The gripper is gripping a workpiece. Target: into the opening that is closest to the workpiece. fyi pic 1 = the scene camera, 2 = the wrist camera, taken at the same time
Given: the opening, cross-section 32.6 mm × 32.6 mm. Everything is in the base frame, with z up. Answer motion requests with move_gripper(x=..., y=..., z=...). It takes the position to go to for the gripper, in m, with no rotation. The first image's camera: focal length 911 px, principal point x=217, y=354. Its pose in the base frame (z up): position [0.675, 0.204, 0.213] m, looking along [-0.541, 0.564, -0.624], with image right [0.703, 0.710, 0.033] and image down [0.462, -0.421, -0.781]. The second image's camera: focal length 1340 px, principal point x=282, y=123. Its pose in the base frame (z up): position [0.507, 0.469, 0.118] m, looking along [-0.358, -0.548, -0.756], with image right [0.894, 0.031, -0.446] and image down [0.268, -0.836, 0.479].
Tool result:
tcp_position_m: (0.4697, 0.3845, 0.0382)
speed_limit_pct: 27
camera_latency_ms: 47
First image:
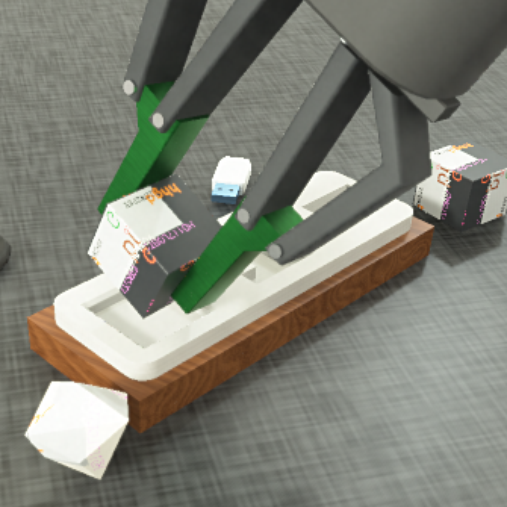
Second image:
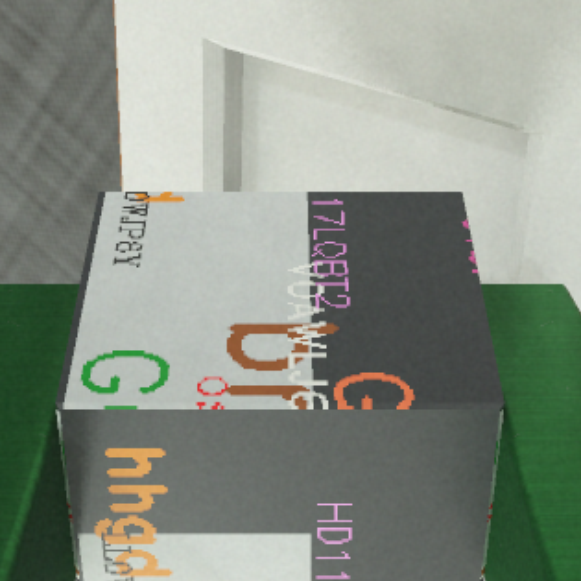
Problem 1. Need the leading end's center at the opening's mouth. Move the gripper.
move_gripper(x=0.4696, y=0.3847, z=0.0211)
